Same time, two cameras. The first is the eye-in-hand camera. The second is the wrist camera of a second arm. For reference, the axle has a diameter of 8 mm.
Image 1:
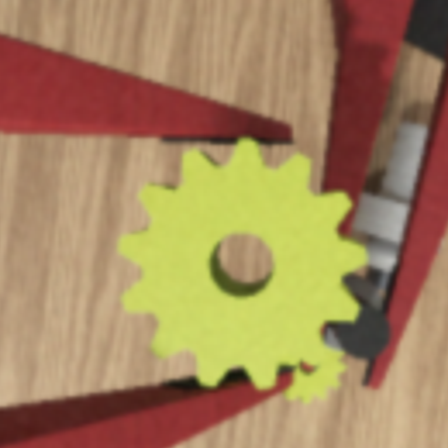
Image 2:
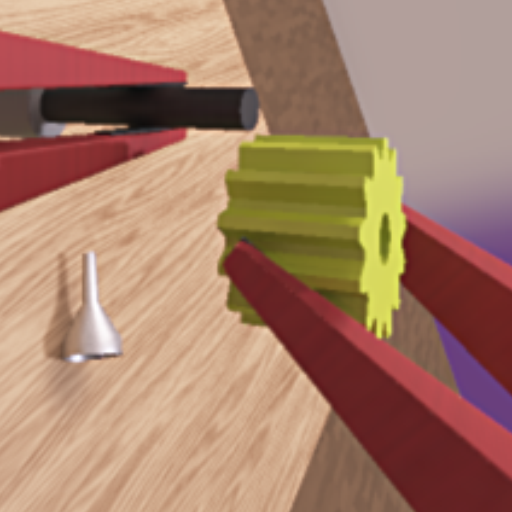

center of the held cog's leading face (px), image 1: (247, 253)
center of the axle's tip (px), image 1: (363, 332)
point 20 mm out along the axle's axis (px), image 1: (374, 345)
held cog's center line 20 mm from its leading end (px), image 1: (242, 263)
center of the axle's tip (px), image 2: (250, 109)
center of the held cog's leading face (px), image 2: (254, 227)
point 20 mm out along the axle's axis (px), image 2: (361, 112)
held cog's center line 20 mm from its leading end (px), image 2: (373, 237)
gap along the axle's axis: 3.5 mm
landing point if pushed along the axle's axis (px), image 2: (235, 225)
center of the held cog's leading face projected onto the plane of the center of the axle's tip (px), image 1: (248, 253)
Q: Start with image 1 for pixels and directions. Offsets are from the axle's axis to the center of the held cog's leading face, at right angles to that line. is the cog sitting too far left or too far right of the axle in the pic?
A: too far left
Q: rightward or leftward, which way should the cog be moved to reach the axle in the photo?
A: rightward
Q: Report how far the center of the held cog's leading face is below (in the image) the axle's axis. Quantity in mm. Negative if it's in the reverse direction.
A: -11.5
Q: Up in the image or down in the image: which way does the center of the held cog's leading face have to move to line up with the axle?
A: down
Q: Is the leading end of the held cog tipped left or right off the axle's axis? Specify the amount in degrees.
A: 0°
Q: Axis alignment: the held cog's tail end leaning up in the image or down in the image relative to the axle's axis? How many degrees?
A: down, 3°
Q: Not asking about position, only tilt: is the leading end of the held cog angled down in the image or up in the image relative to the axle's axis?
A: up
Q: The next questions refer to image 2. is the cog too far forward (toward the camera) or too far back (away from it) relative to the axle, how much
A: too far forward, 3.6 mm
